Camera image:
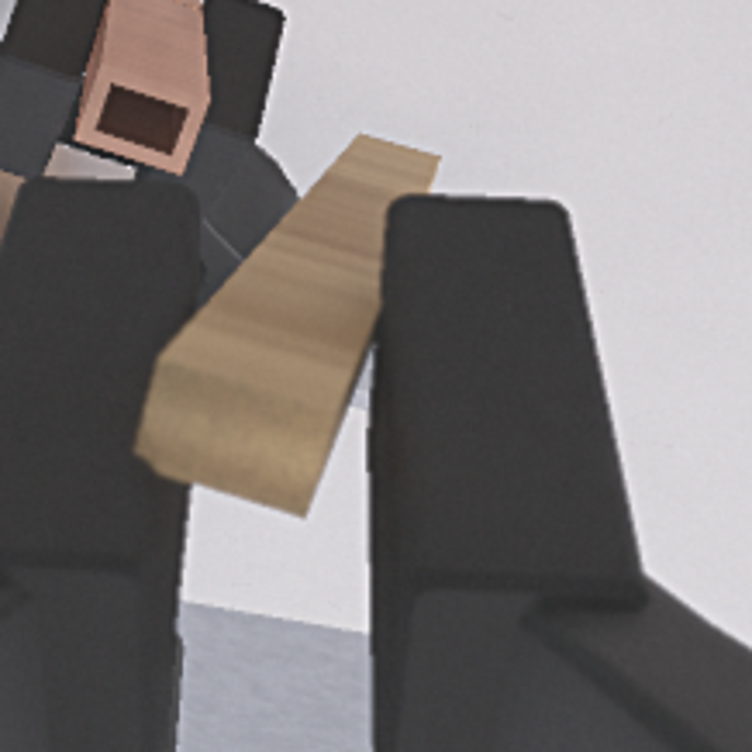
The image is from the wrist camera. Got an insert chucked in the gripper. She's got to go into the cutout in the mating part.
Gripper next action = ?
Swing the insert's back end 11° right and 14° away from the camera, pivoting on its tip. Turn it 6° clockwise, as seen from its back end. Shift the insert 20.9 mm left and 4.8 mm towards the camera. Then slide it straight in.
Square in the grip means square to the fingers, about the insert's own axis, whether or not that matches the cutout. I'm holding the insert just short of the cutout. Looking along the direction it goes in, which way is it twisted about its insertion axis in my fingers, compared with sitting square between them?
Clockwise
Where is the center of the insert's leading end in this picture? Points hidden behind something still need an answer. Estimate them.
(393, 170)
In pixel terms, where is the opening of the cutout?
(142, 120)
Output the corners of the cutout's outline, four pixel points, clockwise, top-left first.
(111, 82), (189, 109), (172, 156), (94, 130)
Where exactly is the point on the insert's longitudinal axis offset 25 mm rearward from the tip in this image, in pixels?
(362, 222)
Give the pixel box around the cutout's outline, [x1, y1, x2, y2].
[94, 82, 189, 156]
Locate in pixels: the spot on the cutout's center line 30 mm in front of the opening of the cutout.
(135, 247)
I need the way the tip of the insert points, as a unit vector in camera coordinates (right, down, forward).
[0.17, -0.16, 0.97]
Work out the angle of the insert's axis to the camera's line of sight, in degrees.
10
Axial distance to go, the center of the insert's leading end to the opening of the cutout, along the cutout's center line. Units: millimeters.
11.2 mm
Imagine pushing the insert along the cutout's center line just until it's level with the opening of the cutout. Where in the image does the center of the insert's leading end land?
(376, 128)
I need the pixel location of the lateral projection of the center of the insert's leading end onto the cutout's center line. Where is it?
(139, 161)
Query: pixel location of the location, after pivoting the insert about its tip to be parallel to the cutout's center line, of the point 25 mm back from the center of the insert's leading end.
(441, 291)
